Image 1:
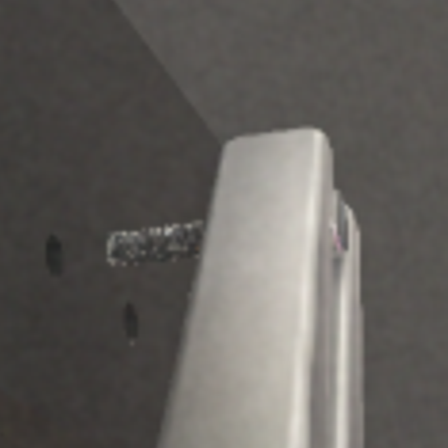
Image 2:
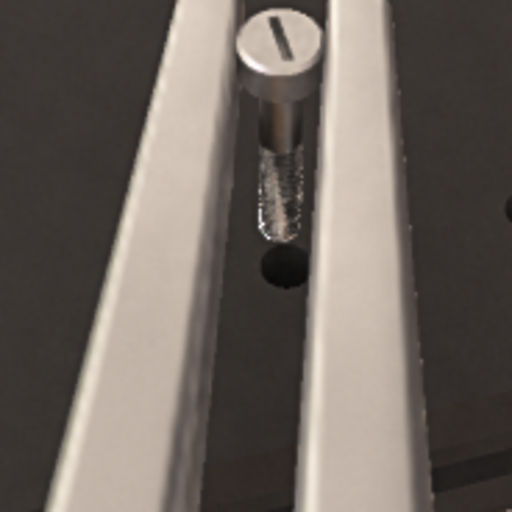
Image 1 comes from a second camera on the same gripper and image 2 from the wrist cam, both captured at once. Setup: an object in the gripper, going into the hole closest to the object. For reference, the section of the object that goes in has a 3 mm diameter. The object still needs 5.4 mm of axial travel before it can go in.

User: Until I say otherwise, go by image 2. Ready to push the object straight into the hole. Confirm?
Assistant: Yes. It's lined up and straight, so slide it straight in.
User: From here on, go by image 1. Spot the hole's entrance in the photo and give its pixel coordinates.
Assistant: [54, 256]
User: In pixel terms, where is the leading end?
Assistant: [112, 250]
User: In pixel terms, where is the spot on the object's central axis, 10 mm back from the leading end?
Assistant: [225, 236]
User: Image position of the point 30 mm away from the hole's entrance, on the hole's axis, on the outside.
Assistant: [397, 214]
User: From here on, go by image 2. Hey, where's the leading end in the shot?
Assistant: [280, 226]
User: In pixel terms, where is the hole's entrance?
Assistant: [286, 266]
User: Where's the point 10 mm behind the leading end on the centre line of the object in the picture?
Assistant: [280, 137]
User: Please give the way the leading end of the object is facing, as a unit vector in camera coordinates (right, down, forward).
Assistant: [-0.02, 0.71, 0.70]
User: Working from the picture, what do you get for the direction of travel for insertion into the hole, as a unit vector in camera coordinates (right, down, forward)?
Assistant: [-0.02, 0.71, 0.70]
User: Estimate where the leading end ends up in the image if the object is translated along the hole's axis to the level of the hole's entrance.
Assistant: [280, 270]
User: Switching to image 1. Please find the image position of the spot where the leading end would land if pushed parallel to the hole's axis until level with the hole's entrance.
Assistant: [52, 257]
